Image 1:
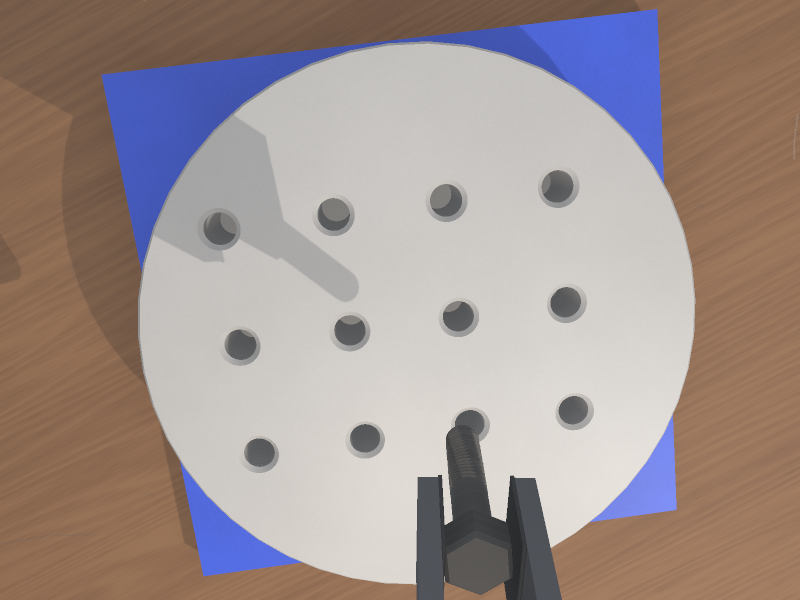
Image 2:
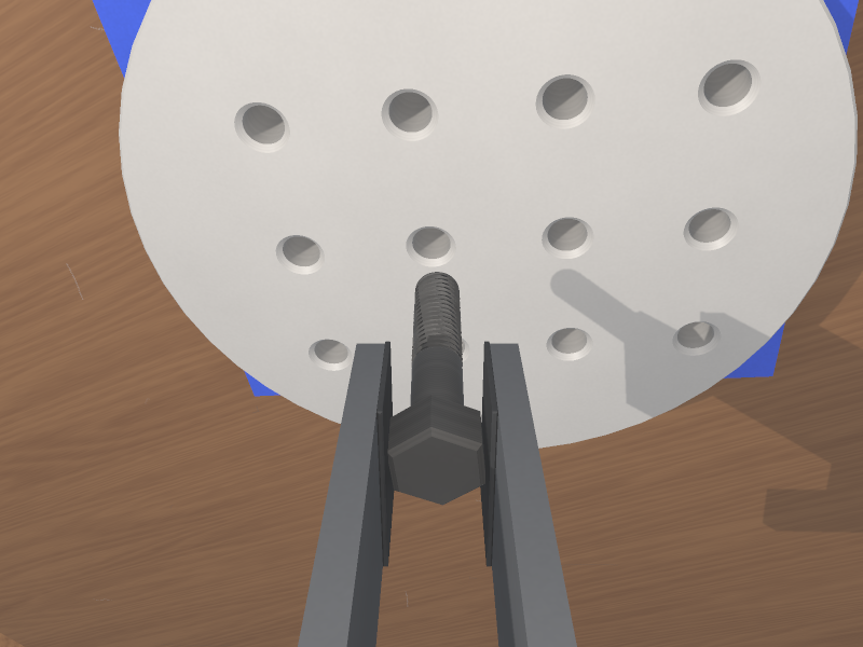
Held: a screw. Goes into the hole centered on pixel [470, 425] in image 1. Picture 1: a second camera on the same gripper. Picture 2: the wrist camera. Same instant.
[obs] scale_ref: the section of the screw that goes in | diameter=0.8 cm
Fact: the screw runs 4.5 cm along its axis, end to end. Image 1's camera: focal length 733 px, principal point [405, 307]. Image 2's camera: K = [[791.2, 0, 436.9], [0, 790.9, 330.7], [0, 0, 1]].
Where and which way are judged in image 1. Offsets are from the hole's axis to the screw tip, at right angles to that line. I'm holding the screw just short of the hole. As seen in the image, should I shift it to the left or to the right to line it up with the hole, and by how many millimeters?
To the right, 3.2 mm
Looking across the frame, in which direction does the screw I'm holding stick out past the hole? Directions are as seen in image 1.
To the left.
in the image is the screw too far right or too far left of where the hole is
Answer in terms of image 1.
too far left
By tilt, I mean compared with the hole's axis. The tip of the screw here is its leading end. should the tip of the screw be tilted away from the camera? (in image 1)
yes
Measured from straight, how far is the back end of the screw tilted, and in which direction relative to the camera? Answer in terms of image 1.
5.9°, away from the camera
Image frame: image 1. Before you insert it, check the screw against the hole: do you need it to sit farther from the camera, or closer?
Farther
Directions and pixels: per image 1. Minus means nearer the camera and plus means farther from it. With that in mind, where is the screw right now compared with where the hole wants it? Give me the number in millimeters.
-14.7 mm
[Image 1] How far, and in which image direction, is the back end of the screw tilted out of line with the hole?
6.1° to the left
